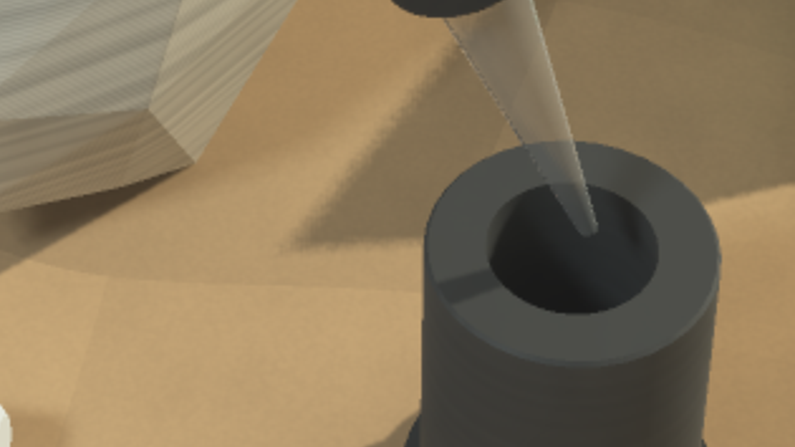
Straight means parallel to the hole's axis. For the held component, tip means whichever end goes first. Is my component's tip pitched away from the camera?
No.
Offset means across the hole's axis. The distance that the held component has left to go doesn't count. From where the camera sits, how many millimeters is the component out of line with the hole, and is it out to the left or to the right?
1.4 mm, to the right
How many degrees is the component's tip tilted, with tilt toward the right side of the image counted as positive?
20.2°
